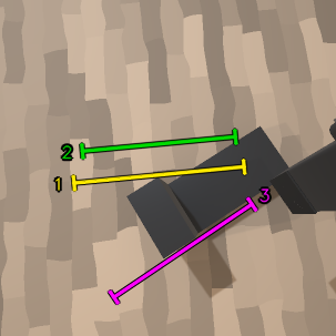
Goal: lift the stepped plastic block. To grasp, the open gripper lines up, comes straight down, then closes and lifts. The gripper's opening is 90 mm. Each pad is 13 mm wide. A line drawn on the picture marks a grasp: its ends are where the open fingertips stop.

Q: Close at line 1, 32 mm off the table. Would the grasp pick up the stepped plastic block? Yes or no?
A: No
